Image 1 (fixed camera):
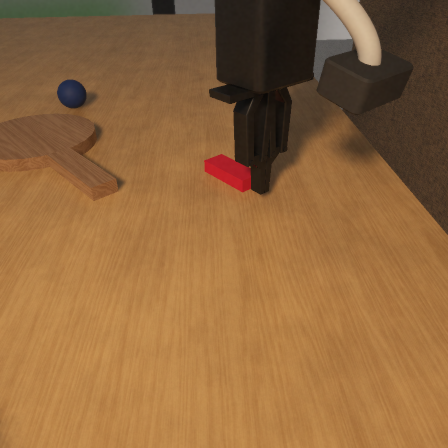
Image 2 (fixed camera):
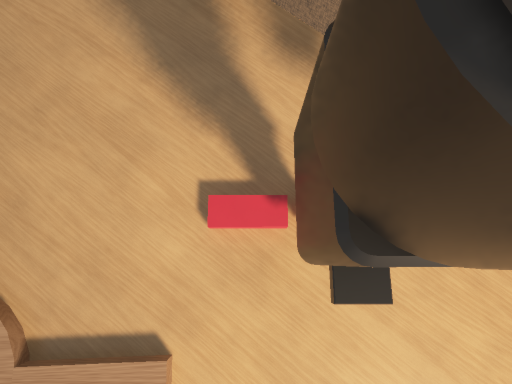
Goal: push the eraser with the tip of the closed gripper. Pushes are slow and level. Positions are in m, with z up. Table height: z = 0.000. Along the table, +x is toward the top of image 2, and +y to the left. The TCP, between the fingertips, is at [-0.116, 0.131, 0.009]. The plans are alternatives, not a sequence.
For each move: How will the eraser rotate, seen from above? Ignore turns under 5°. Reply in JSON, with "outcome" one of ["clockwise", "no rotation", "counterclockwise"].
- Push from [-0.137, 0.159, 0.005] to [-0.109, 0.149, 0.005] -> {"outcome": "counterclockwise"}
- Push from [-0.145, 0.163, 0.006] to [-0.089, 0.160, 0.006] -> {"outcome": "counterclockwise"}
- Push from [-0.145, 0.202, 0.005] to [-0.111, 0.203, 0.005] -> {"outcome": "clockwise"}
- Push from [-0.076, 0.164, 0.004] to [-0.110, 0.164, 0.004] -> {"outcome": "clockwise"}
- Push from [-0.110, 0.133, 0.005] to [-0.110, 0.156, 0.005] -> {"outcome": "no rotation"}
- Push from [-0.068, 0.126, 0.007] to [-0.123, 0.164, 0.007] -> {"outcome": "clockwise"}
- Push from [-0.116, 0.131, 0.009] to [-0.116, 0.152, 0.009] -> {"outcome": "no rotation"}
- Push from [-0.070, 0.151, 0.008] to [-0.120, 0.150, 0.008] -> {"outcome": "clockwise"}
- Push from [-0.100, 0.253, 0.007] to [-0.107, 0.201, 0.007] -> {"outcome": "no rotation"}
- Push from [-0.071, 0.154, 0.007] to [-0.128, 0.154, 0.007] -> {"outcome": "clockwise"}
